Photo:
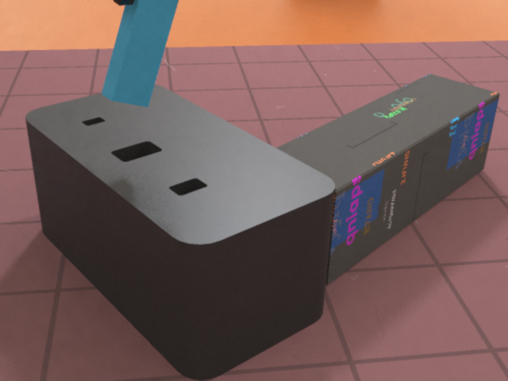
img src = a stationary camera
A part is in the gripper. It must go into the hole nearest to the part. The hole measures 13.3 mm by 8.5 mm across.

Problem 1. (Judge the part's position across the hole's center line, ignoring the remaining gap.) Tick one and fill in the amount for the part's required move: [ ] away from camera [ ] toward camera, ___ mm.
Away from camera, 3.7 mm
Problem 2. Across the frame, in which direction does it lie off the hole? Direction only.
left
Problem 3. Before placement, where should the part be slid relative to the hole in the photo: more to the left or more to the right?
It should be slid more to the right.
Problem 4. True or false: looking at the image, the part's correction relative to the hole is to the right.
True
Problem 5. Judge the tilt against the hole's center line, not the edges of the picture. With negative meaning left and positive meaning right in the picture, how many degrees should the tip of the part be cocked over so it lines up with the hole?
19°
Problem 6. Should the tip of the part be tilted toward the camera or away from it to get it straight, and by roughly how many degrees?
Away from the camera, 11°
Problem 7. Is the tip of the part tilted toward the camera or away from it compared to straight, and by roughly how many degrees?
Toward the camera, 11°
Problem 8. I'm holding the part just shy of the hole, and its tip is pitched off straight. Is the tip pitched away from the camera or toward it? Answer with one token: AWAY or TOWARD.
TOWARD
